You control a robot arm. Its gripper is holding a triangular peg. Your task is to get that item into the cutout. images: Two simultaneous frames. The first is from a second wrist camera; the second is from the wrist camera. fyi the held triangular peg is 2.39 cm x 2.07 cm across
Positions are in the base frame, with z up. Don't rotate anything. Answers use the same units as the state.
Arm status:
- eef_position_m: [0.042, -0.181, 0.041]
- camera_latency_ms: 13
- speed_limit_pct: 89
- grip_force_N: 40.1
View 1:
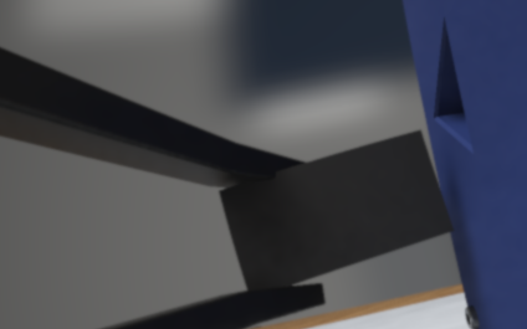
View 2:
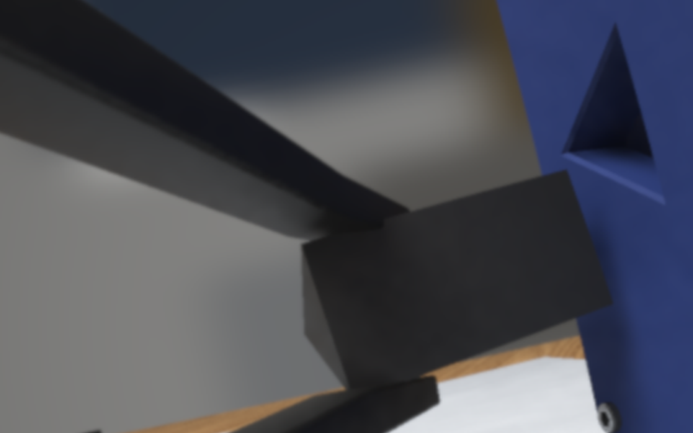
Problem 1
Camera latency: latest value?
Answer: 13 ms
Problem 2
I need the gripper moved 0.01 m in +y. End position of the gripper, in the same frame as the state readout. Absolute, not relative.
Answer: [0.042, -0.171, 0.041]
